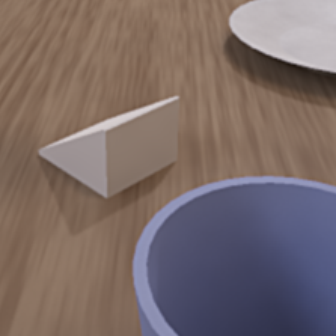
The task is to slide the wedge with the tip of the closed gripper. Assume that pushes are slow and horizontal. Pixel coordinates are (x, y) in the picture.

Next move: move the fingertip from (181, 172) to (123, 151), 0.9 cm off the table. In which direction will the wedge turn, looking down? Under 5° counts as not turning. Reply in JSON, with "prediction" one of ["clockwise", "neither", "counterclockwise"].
{"prediction": "neither"}
